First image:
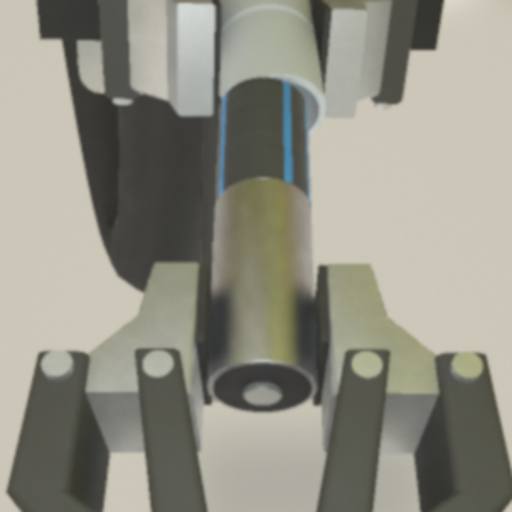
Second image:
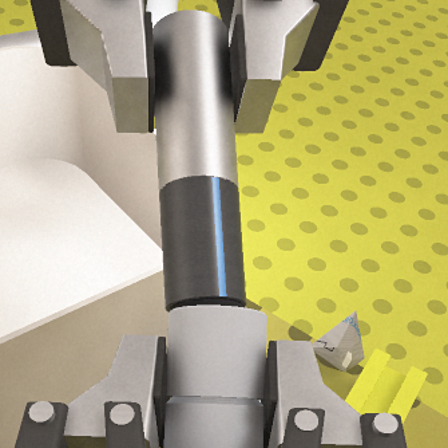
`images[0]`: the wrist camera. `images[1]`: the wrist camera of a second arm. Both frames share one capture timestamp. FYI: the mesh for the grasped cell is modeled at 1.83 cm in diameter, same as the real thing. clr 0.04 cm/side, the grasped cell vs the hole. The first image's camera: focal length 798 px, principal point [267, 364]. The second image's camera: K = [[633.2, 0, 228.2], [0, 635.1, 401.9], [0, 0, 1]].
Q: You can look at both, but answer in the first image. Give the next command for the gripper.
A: Swing the grasped cell's back end 5° to the right and 5° further from the camera, pivoting on its tip. Move the grasped cell 2.2 mm to the right and 3.1 mm further from the camera. Then guide it straight in.
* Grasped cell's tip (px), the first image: [263, 111]
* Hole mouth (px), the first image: [274, 115]
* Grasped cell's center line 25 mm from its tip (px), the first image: [263, 204]
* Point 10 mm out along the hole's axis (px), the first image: [278, 152]
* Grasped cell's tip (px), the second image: [206, 308]
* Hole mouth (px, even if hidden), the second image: [218, 314]
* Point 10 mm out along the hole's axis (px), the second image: [219, 269]
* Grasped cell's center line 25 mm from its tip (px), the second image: [199, 201]
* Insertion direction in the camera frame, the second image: [-0.03, 1.00, -0.03]
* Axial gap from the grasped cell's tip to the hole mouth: 1.6 mm
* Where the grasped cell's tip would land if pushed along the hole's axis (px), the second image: [205, 315]
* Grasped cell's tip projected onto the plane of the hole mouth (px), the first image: [262, 105]
